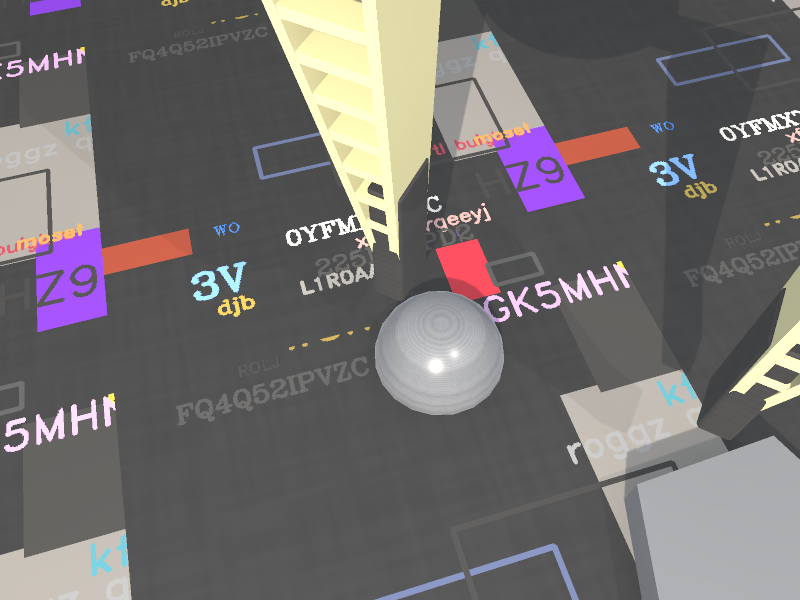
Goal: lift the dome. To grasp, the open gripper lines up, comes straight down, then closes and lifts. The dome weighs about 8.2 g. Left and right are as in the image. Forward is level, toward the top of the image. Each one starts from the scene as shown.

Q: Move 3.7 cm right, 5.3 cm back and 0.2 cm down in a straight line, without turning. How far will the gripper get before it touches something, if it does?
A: All the way

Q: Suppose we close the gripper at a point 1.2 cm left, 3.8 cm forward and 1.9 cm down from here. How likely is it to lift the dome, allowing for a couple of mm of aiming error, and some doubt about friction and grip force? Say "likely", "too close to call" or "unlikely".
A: unlikely
